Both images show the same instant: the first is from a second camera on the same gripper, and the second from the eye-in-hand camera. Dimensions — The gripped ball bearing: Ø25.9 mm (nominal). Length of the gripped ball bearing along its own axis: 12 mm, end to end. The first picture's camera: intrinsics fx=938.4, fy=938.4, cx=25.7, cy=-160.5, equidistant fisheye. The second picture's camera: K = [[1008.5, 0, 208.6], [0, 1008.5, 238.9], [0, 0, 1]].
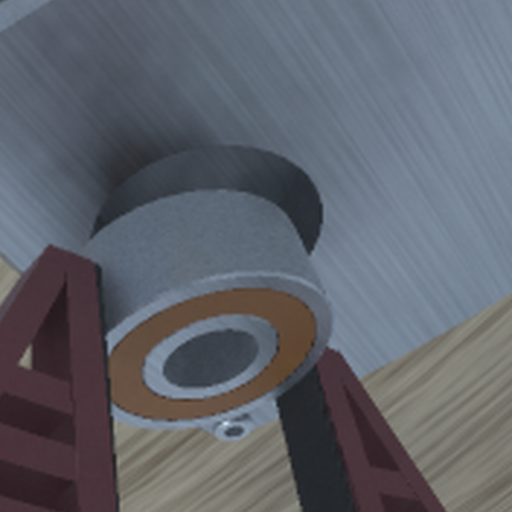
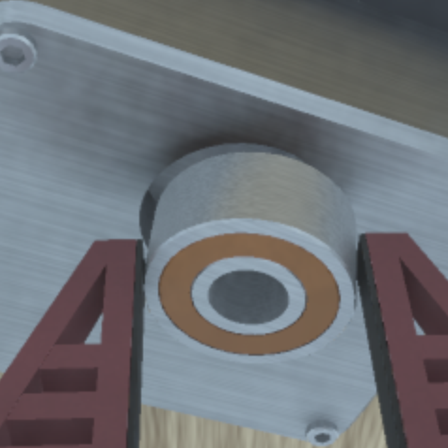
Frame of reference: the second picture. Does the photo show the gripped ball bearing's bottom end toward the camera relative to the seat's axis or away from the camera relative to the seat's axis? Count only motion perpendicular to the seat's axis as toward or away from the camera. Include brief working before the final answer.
The second picture: leading end at [255, 229], seat at [237, 221]
The first picture: leading end at [183, 276], seat at [208, 236]
Let g be the gap along the axis, d the offset away from the second picture's camera, and s the offset to the right in the second picture
s ≈ 2.3 mm
In the second picture it looks 1.2 mm out along the axis: 0.68 g + 0.74 d - 0.01 s = 1.2
In the first picture it looks 3.7 mm out along the axis: 0.7 g - 0.53 d - 0.48 s = 3.7
Solving: g = 4.8 mm, d = -2.7 mm
Final answer: toward
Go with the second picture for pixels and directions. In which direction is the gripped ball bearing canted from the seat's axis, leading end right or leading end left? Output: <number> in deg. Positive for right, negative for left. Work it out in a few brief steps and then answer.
Leading end at [255, 229]
10 mm back along its center line: [249, 286]
If it were straight, that would be at [259, 285]
The difference has a component of 10.0 px left
At about 8.24 px/mm, that's 10.0 / 8.24 = 1.2 mm
Its back end leans asin(1.2 / 10) = 7° that way, so its leading end points right
Final answer: 7
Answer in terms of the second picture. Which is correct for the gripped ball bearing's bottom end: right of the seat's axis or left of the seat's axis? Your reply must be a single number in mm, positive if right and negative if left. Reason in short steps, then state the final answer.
Leading end at [255, 229], seat at [237, 221]
Gap along the axis ≈ 4.8 mm
Pushed straight in, it lands at [253, 204]
Its miss has a component of 17.0 px right
Scale that way ≈ 7.53 px/mm
Offset = 17.0 / 7.53 = 2.3 mm
Final answer: 2.3
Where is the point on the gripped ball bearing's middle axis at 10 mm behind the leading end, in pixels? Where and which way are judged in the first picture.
[207, 346]
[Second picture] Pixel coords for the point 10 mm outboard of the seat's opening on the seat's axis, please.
[240, 274]
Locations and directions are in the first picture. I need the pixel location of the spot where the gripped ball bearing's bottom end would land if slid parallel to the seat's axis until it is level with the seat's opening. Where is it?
[178, 246]
